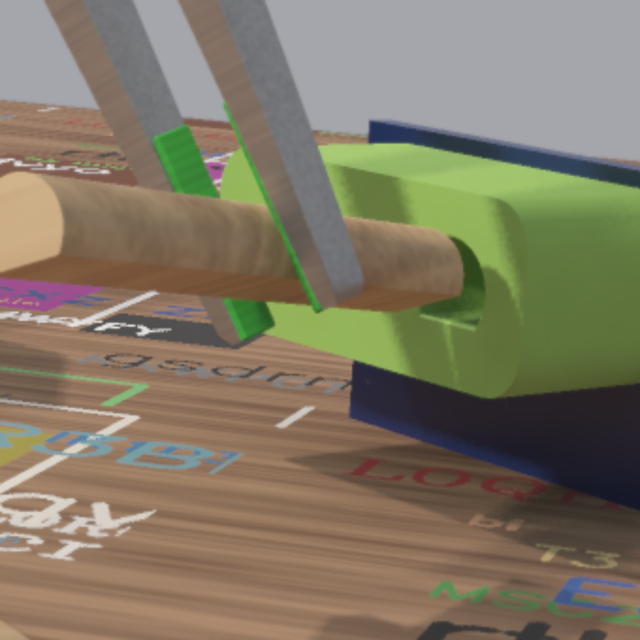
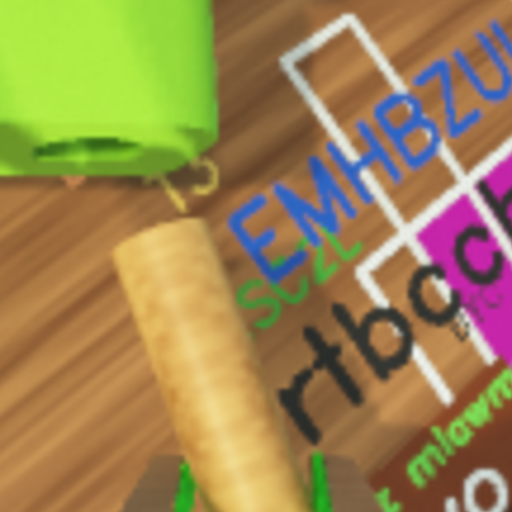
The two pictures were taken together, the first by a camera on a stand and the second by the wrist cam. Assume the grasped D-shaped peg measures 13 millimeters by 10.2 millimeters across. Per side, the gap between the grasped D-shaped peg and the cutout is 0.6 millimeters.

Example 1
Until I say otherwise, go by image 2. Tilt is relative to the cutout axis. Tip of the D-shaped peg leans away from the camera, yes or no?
Yes
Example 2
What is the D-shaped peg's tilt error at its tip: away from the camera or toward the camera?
The tip is off by 4° away from the camera.
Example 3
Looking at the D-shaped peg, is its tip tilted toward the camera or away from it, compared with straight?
away
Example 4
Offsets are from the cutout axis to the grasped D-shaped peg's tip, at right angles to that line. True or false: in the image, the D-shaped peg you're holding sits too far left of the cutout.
False
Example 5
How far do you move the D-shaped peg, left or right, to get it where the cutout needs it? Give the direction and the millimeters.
9 mm left
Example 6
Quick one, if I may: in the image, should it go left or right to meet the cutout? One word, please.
left
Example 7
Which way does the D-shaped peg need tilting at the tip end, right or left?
Right
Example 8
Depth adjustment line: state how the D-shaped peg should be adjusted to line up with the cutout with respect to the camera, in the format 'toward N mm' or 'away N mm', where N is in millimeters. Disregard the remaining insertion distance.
away 1 mm
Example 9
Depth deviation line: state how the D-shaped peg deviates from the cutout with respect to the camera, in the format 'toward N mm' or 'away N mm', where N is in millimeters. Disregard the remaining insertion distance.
toward 1 mm
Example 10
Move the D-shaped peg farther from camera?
Yes
